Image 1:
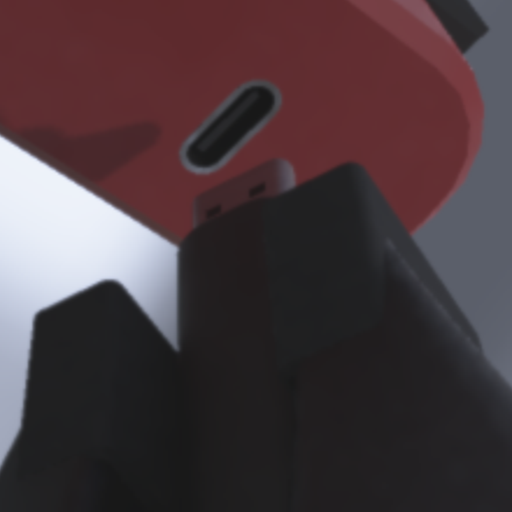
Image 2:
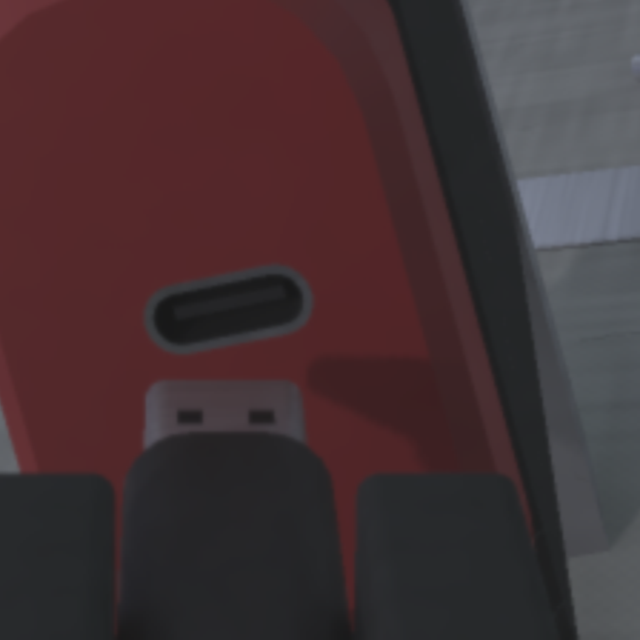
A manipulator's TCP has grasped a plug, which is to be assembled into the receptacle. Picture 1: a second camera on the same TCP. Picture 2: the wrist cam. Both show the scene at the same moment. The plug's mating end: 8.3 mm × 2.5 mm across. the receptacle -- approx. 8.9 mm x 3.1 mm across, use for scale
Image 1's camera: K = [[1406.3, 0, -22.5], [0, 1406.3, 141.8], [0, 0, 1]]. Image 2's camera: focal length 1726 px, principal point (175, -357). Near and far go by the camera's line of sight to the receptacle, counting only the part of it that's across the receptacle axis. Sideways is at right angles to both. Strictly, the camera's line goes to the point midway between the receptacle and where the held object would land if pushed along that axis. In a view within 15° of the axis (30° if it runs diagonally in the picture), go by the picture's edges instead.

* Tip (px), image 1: (241, 187)
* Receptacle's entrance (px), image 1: (230, 127)
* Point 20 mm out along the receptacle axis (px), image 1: (289, 285)
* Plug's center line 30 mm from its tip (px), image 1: (266, 483)
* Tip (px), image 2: (224, 397)
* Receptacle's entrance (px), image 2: (227, 309)
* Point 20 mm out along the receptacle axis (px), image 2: (185, 518)
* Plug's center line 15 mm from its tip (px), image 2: (233, 611)
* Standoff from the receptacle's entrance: 8.4 mm
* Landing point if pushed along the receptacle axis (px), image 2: (238, 319)
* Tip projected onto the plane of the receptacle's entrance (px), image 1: (219, 126)
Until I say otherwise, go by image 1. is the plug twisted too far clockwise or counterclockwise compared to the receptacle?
clockwise
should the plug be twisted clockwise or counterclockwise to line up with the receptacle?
counterclockwise
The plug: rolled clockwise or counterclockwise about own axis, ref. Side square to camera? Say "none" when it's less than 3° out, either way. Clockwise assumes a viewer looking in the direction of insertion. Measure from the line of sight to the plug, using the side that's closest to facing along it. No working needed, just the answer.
Counterclockwise
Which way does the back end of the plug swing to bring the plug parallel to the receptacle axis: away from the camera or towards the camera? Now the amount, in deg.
Away, 4°
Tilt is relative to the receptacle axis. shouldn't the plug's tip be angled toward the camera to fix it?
yes
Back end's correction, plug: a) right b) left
a
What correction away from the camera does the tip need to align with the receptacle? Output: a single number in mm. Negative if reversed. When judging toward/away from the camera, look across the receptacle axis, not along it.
0.4
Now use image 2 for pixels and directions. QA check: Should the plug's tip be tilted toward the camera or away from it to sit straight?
The tip should be tilted 5° away from the camera.
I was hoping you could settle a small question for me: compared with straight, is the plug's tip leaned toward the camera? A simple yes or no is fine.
Yes
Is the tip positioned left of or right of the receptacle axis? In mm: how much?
Right, 0.7 mm
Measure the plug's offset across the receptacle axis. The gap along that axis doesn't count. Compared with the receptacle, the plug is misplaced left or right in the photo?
Right
